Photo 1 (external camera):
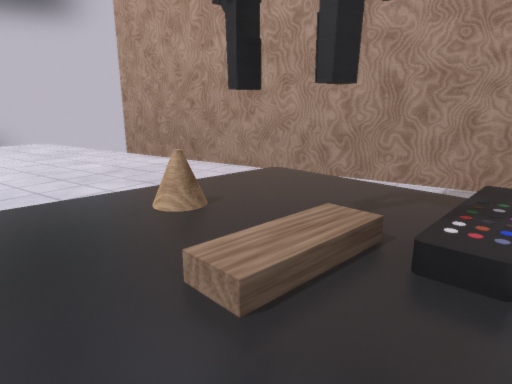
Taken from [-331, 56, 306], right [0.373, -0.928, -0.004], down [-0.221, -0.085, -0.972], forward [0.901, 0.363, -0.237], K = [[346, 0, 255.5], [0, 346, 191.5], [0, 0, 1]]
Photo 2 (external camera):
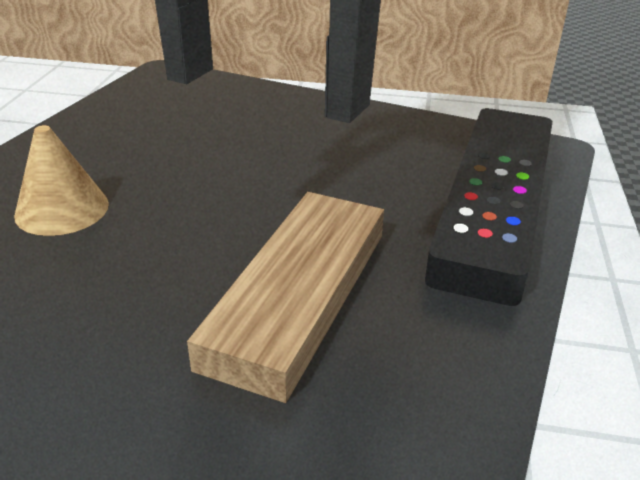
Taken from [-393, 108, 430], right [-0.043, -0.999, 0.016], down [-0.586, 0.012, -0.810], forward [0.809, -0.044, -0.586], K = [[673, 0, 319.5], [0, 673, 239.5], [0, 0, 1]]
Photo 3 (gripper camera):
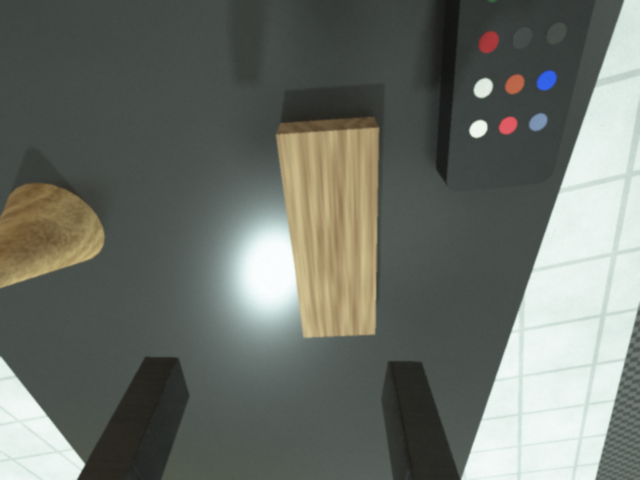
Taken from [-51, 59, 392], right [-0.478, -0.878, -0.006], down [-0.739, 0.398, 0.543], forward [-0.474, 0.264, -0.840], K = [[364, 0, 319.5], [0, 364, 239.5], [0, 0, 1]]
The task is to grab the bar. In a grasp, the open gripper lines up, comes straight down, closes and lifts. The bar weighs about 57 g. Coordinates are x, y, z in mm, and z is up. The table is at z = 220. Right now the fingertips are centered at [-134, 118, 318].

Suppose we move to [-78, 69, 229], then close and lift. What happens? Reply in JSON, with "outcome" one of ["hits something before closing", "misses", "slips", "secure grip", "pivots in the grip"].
{"outcome": "misses"}

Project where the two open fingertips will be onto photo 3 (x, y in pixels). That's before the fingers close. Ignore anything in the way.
[255, 82] and [409, 85]

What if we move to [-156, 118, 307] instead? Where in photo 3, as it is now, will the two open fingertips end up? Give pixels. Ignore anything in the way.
[233, 385] and [403, 388]

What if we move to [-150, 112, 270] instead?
[251, 303] and [394, 305]

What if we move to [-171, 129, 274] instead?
[246, 348] and [380, 350]

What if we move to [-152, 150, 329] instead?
[136, 463] and [322, 466]
